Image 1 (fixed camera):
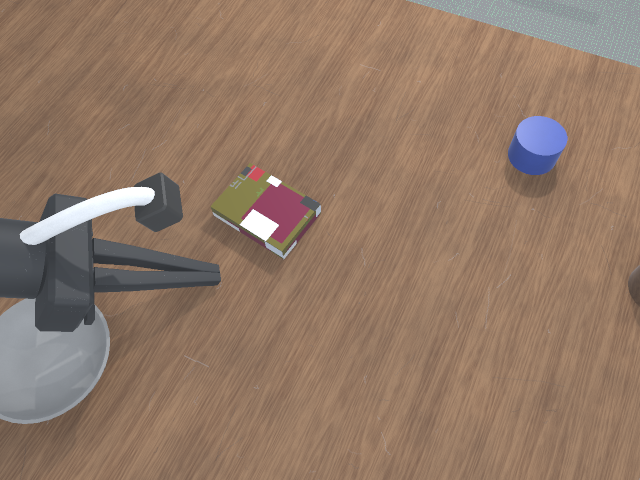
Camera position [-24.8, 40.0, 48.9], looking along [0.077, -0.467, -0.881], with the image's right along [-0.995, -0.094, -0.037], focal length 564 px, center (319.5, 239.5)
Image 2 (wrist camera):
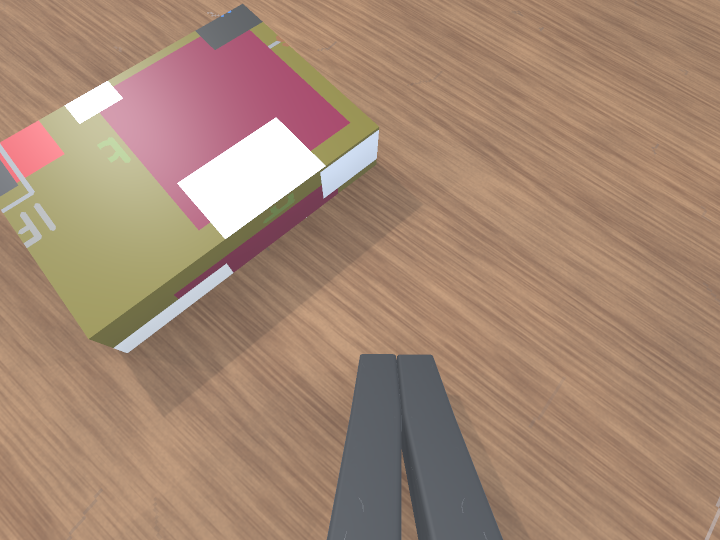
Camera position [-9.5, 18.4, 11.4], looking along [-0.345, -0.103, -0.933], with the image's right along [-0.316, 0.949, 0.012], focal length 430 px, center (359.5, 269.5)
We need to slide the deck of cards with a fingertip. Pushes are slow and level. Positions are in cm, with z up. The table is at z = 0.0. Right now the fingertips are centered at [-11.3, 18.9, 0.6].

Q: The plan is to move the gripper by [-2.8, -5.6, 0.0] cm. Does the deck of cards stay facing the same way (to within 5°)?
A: Yes.

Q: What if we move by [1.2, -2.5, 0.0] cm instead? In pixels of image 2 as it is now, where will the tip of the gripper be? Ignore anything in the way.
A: [284, 383]

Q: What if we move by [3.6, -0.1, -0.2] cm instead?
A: [341, 525]
